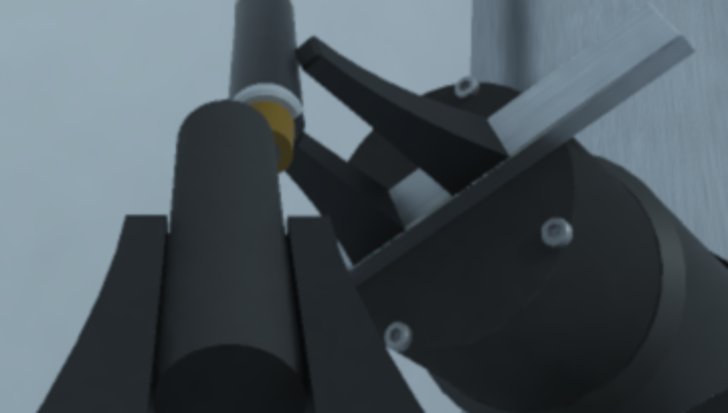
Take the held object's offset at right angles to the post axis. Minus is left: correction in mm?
5.2 mm

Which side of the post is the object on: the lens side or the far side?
the lens side

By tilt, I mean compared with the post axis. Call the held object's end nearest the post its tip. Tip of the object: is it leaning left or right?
Left.

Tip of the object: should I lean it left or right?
Right.

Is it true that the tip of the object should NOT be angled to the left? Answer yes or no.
yes
